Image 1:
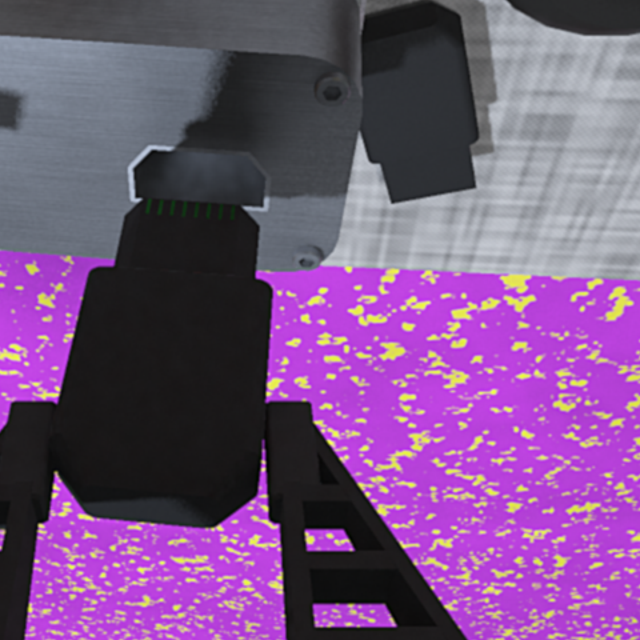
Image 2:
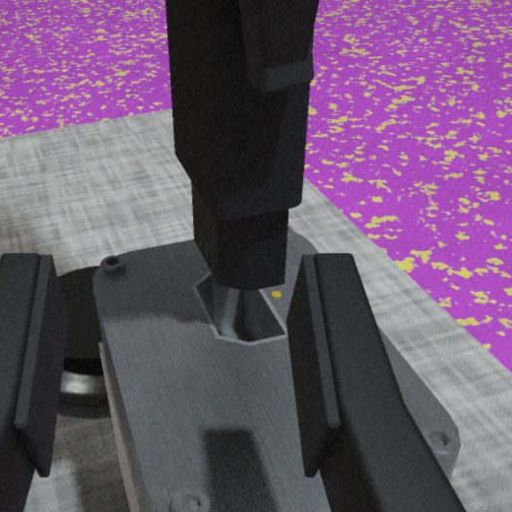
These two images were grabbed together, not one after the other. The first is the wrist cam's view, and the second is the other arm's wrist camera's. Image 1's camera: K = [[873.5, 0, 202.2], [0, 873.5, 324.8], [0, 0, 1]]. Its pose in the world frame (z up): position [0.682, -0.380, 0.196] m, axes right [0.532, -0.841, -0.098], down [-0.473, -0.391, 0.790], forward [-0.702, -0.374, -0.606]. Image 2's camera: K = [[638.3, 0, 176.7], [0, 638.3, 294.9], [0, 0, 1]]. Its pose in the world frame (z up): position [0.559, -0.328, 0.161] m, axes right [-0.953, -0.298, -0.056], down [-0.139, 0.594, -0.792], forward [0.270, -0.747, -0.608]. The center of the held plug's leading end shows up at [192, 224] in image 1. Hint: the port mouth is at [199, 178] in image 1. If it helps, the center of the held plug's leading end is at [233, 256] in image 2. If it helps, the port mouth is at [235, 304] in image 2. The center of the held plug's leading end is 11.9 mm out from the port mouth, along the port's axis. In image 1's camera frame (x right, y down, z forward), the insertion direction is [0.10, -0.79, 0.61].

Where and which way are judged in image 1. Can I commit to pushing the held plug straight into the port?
Yes. It's lined up and straight, so guide it straight in.
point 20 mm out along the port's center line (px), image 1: [187, 260]
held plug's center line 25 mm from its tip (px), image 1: [174, 340]
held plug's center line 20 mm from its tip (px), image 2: [233, 162]
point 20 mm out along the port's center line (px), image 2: [235, 220]
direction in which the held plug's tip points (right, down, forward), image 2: [0.06, 0.79, 0.61]
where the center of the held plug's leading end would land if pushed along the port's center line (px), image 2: [234, 304]
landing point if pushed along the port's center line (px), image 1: [199, 177]
